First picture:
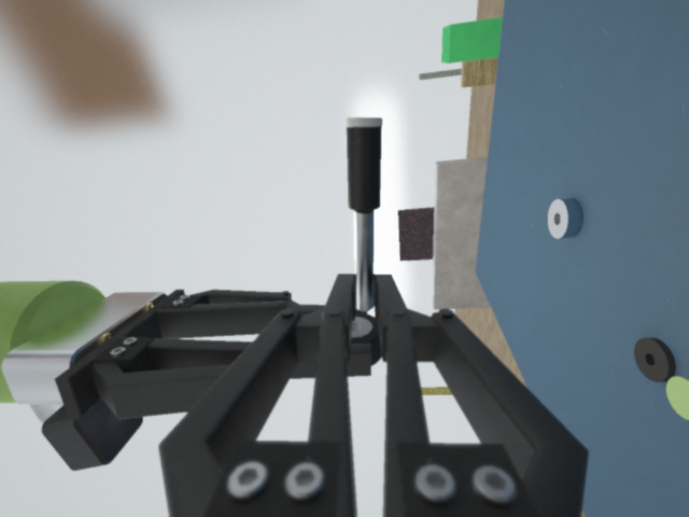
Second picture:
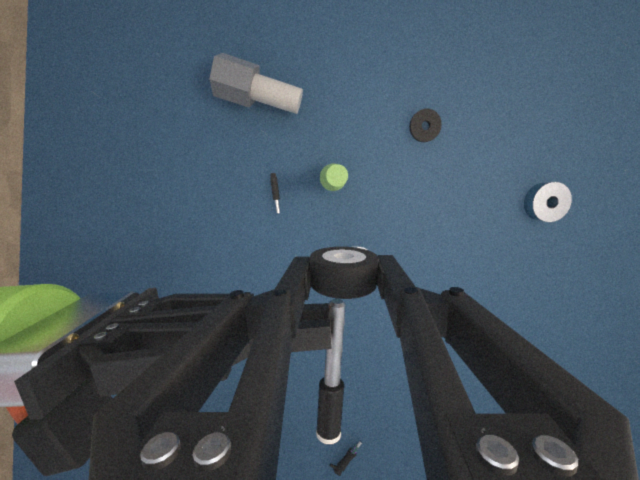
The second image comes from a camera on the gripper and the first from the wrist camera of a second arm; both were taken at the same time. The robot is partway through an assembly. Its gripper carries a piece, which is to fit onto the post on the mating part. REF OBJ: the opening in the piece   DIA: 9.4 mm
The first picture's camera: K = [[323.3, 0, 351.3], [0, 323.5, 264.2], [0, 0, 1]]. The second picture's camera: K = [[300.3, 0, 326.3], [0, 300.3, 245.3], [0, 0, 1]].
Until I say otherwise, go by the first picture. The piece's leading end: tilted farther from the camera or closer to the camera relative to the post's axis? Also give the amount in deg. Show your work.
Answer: Leading end at (352, 326)
10 mm back along its center line: (352, 342)
If it were straight, that would be at (353, 342)
The difference has a component of 0.5 px closer to the camera
At about 1.16 px/mm, that's 0.5 / 1.16 = 0.4 mm
Its back end leans asin(0.4 / 10) = 2° that way, so its leading end points farther from the camera
Final answer: 2 deg farther
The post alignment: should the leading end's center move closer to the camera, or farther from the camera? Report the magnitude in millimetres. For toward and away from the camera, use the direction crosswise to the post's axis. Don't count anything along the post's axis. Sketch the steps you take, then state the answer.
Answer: The first picture: leading end at (352, 326), post at (364, 308)
The second picture: leading end at (343, 285), post at (337, 301)
Let g be the gap along the axis, d the offset away from the first picture's camera, and s the offset to the right in the first picture
s ≈ -6.2 mm
In the first picture it looks 9.1 mm out along the axis: 0.86 g - 0.51 d - 0.01 s = 9.1
In the second picture it looks 2.3 mm across the axis (right is positive): 1.0 d - 0.03 s = 2.3
Solving: g = 11.8 mm, d = 2.1 mm
Final answer: 2.1 mm closer
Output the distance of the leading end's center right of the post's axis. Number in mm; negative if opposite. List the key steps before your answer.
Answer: Leading end at (352, 326), post at (364, 308)
Gap along the axis ≈ 11.8 mm
Pushed straight on, it lands at (352, 306)
Its miss has a component of 12.4 px left
Scale that way ≈ 1.99 px/mm
Offset = 12.4 / 1.99 = 6.2 mm
Final answer: -6.2
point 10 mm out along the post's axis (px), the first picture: (364, 325)
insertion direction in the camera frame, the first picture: [-0.02, -0.92, -0.39]
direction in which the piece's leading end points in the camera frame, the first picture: [-0.01, -0.93, -0.36]
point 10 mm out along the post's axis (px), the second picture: (338, 283)
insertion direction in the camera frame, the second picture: [-0.05, 0.96, 0.27]
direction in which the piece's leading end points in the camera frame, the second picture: [-0.01, 0.96, 0.27]
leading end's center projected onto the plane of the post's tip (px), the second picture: (341, 307)
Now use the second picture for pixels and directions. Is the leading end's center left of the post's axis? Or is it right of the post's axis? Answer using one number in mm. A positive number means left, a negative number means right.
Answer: -2.4
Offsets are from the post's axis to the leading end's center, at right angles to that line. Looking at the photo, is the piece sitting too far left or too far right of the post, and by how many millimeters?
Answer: Too far right, 2.4 mm
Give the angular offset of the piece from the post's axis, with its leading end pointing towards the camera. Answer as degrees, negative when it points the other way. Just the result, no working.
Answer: 0
